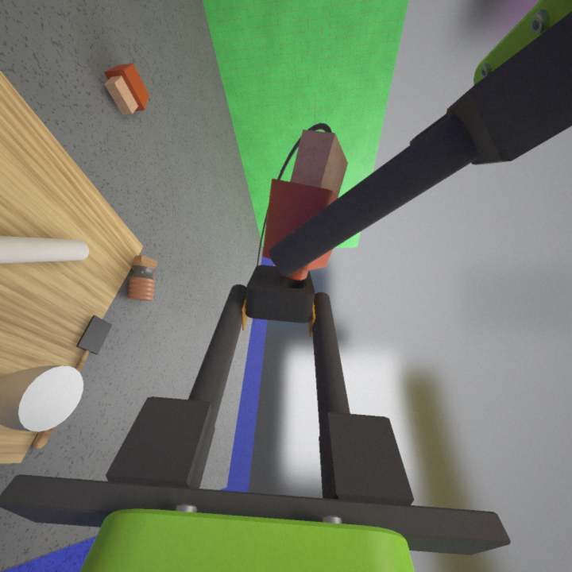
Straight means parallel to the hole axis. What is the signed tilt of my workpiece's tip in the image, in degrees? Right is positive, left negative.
-9°
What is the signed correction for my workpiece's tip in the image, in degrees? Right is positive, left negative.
9°
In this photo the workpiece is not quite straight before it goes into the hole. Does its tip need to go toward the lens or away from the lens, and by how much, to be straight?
Away from the lens, 7°
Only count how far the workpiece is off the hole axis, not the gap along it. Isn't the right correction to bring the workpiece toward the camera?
No
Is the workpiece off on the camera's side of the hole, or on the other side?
the camera's side
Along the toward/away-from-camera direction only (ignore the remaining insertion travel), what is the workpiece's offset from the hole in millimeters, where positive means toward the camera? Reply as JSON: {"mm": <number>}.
{"mm": 3.5}
